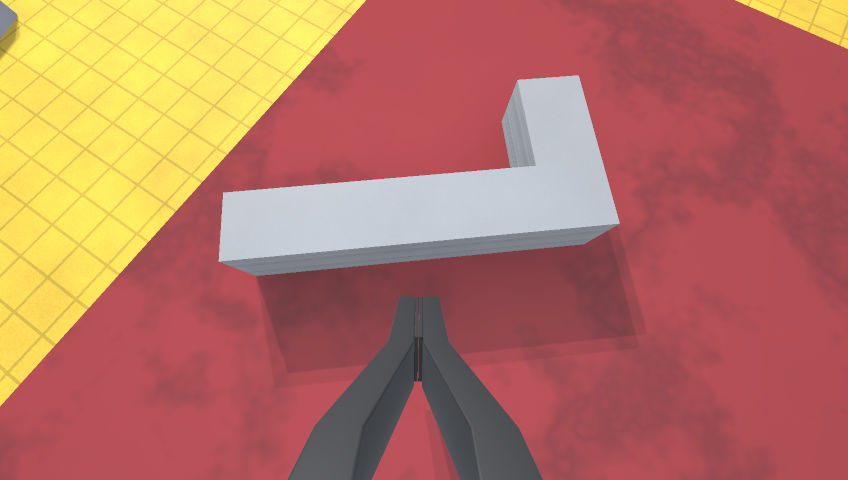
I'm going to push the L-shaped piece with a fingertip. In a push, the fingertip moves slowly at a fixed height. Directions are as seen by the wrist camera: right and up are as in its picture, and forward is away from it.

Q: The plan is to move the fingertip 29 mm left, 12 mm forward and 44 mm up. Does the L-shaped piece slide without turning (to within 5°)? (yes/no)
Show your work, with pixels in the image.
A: The push goes from (418, 317) to (350, 205).
In the image, it goes mostly up.
The center of mass is at (449, 201). Projected to the push's height, it's at (451, 193).
The push's line passes left of the center of mass.
Pushing up, left of the center of mass, turns it clockwise.
Answer: no

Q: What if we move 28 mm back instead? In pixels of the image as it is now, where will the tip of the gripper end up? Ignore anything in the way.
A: (417, 338)

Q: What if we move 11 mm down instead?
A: (418, 345)
